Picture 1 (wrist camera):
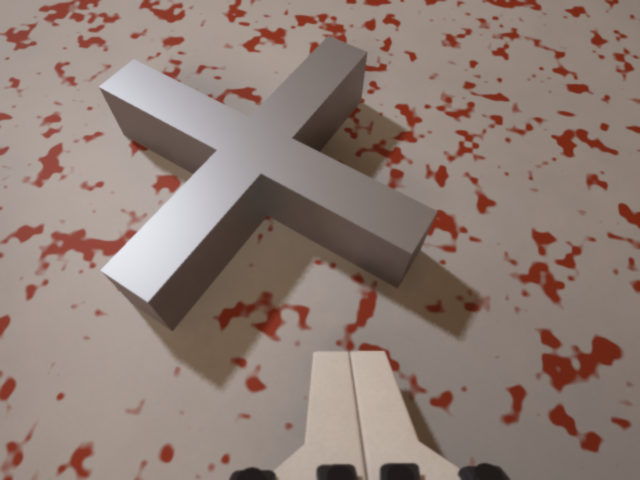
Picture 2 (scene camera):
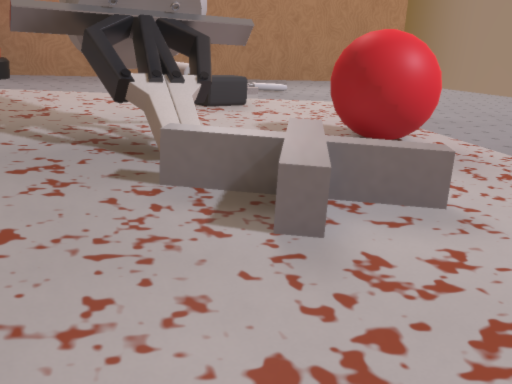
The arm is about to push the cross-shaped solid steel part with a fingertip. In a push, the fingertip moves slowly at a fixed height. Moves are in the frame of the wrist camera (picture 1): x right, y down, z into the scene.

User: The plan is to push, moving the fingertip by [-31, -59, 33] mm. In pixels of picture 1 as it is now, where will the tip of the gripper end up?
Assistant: [249, 163]

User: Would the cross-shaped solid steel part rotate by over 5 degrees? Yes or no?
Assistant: No

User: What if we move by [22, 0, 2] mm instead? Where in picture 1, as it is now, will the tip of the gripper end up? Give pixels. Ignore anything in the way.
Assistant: [431, 369]

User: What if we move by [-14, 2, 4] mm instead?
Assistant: [295, 374]

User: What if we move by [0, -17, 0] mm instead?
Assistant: [349, 304]
